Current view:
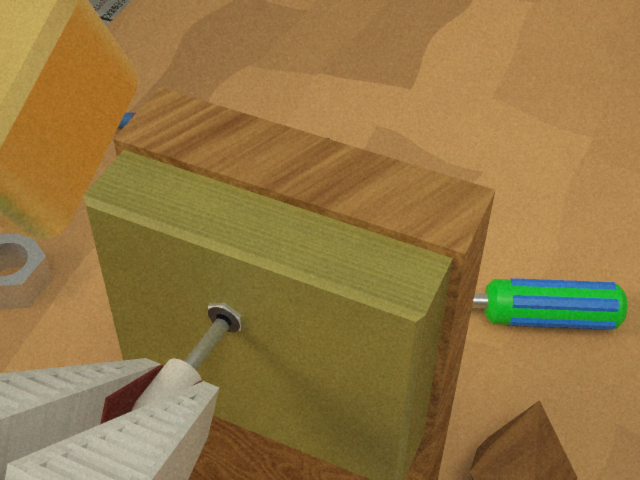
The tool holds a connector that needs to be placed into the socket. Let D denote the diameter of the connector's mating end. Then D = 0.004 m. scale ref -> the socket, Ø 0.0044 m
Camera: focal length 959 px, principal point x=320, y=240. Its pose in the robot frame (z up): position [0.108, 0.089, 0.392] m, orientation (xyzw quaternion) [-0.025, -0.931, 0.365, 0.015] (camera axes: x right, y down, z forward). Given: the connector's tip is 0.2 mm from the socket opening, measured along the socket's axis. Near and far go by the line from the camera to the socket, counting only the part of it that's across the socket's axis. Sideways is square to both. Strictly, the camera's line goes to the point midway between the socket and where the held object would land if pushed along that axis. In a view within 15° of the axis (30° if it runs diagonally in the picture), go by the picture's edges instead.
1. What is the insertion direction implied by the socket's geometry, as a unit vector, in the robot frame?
[-0.46, -0.89, 0.00]
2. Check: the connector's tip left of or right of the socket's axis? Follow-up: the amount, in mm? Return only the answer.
0.4 mm right
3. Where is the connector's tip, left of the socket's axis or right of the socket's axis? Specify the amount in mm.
0.4 mm right
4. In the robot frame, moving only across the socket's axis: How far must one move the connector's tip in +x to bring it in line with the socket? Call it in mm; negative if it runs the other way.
0.0
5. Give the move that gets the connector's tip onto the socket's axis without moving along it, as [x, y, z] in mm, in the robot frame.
[0.0, 0.0, 1.0]
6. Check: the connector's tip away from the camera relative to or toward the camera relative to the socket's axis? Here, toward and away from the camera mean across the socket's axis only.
away
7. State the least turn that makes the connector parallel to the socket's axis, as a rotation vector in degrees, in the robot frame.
[-2, 1, 3]
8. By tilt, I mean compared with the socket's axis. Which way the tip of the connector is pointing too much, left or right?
It points too much to the right.
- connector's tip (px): x=223, y=322
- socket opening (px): x=223, y=319
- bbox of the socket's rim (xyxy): [216, 313, 231, 325]
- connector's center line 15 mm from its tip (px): x=191, y=364
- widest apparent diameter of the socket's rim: 17 px
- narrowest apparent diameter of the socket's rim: 9 px
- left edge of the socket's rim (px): x=216, y=314
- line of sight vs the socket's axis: 58.6°
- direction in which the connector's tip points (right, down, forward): [0.46, -0.63, 0.63]
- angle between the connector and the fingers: 32.1°
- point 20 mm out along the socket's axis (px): x=184, y=379
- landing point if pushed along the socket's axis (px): x=224, y=322
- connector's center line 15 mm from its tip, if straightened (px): x=194, y=367
